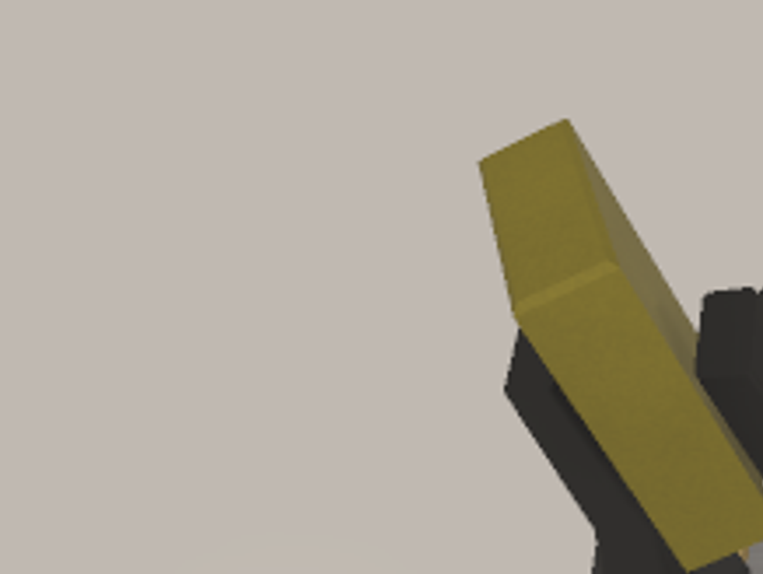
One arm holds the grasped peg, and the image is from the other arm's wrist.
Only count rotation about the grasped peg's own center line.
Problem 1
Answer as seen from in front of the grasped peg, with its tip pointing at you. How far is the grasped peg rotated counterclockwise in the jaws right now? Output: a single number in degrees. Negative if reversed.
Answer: 23

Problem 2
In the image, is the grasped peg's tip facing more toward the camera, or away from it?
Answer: toward
